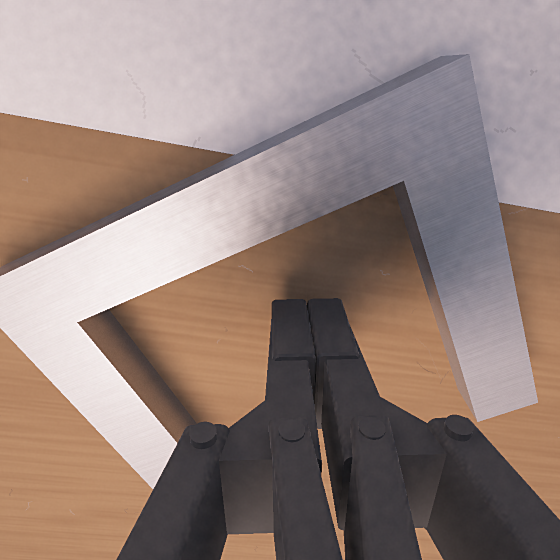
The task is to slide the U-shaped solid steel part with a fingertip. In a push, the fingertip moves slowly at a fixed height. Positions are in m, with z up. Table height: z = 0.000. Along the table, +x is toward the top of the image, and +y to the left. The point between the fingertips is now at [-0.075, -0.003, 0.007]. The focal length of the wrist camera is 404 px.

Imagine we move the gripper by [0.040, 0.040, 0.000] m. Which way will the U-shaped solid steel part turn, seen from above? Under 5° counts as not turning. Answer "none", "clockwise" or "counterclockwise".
none
